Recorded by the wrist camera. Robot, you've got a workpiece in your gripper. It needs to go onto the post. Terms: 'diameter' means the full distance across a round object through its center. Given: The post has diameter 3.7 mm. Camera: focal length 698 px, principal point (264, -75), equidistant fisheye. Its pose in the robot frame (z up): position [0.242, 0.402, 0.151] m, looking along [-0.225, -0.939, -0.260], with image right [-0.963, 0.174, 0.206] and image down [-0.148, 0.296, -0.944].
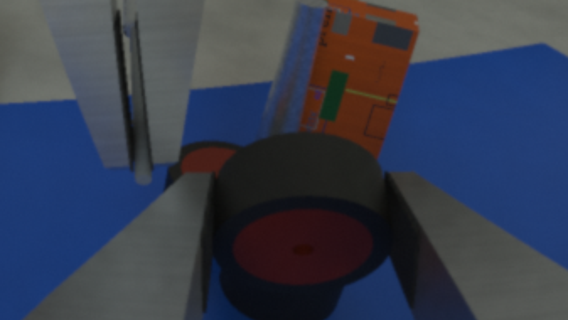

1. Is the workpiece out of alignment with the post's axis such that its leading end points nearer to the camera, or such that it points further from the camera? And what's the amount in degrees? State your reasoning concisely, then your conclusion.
If it were straight, the workpiece would be seen about 55° from end-on
It's seen about 51° from end-on
Its tail end leans 55 - 51 = 4° nearer to the camera, so its leading end points further from the camera
Answer: further, 4°
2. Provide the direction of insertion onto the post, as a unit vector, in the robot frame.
[0.05, -0.97, 0.24]
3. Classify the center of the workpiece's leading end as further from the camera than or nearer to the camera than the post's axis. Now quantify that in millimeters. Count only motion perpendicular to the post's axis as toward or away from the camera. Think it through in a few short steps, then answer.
Leading end at (299, 185), post at (143, 179)
Gap along the axis ≈ 5.4 mm
Pushed straight on, it lands at (294, 166)
Its miss has a component of 9.1 px further from the camera
Scale that way ≈ 2.72 px/mm
Offset = 9.1 / 2.72 = 3.3 mm
Answer: further, 3.3 mm
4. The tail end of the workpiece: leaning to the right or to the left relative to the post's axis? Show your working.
Leading end at (299, 185)
10 mm back along its center line: (301, 221)
If it were straight, that would be at (309, 222)
The difference has a component of 7.7 px to the left
At about 4.77 px/mm, that's 7.7 / 4.77 = 1.6 mm
Its tail end leans asin(1.6 / 10) = 9° that way, so its leading end points to the right
Answer: left
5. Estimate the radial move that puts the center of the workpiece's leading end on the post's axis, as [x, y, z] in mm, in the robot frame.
[32.9, 0.0, -6.8]
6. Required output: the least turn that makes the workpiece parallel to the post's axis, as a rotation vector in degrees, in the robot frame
[0, 2, 9]
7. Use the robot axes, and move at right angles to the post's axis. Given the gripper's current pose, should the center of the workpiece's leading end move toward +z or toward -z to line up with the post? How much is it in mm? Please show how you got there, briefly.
Move to the right ≈ -33.4 mm, along [-0.95, 0.02, 0.30]
Move further from the camera ≈ -3.4 mm, along [-0.29, -0.25, -0.92]
z: -33.4 × 0.3 + -3.4 × -0.92 = -6.9 mm
Answer: -z, 6.9 mm
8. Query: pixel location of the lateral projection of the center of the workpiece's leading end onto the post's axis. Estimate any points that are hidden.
(144, 199)
